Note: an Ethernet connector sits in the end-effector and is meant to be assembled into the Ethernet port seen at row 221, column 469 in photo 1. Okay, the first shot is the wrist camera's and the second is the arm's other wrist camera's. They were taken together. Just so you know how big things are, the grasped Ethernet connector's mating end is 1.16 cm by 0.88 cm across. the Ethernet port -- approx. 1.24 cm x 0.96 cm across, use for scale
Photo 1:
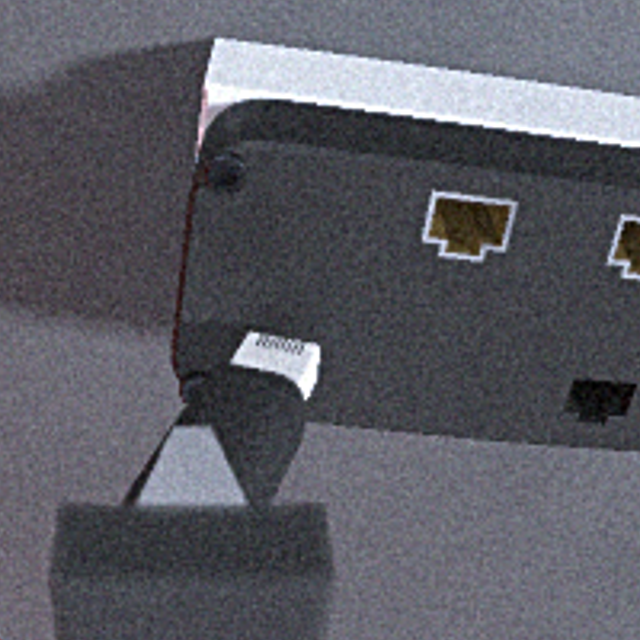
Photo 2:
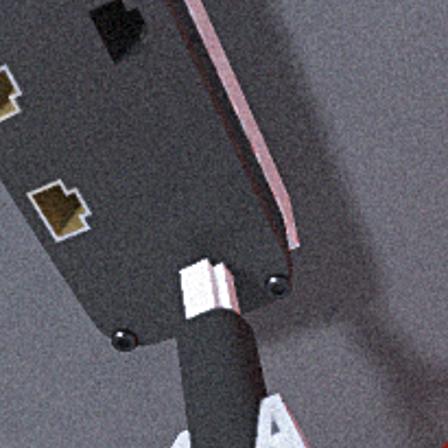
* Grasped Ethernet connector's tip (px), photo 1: [283, 354]
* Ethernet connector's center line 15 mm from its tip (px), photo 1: [255, 405]
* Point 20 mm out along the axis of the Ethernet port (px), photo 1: [489, 285]
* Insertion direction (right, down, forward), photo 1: [0.09, -0.37, 0.92]
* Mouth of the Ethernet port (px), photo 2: [58, 211]
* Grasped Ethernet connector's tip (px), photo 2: [205, 278]
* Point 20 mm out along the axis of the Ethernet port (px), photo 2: [41, 260]
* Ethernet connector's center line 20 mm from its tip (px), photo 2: [217, 349]
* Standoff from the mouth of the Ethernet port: 6.3 mm
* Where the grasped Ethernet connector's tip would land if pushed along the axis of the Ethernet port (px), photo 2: [205, 262]
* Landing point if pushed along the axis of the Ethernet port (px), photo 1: [284, 333]
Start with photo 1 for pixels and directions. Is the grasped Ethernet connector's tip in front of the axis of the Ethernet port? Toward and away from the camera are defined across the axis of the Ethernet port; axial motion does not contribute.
No
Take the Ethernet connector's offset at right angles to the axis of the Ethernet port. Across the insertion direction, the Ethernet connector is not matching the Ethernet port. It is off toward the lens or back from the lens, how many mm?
Back from the lens, 16.6 mm.
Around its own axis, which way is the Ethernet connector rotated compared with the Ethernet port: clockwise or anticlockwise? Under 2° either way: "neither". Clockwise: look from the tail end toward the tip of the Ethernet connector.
Anticlockwise
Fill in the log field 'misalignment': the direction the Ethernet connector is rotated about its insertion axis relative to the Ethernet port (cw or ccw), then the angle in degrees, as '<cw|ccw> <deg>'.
ccw 6
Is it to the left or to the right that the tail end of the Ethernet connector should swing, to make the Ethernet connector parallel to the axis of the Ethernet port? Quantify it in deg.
15° right
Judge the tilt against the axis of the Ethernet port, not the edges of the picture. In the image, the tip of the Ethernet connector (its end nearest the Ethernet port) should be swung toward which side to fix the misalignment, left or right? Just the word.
left
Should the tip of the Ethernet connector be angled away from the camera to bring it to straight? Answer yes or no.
no
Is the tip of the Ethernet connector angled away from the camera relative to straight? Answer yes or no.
yes
